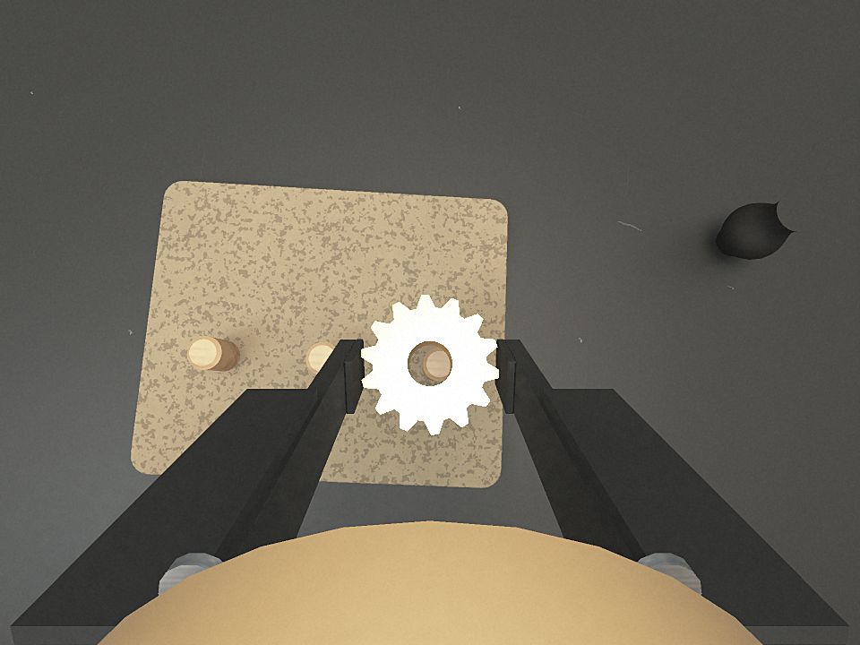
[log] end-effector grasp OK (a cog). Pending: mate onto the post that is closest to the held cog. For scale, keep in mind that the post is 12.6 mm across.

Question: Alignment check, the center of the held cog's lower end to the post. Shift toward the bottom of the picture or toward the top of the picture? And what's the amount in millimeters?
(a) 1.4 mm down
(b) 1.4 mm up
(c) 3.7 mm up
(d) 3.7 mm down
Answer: b

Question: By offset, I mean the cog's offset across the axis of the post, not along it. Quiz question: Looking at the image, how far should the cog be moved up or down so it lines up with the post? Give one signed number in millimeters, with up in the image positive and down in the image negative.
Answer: +1.4 mm
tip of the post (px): [439, 364]
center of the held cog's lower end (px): [429, 365]
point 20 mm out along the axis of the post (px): [443, 361]
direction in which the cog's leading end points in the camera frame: [0.00, 0.13, 0.99]
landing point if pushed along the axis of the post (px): [427, 367]
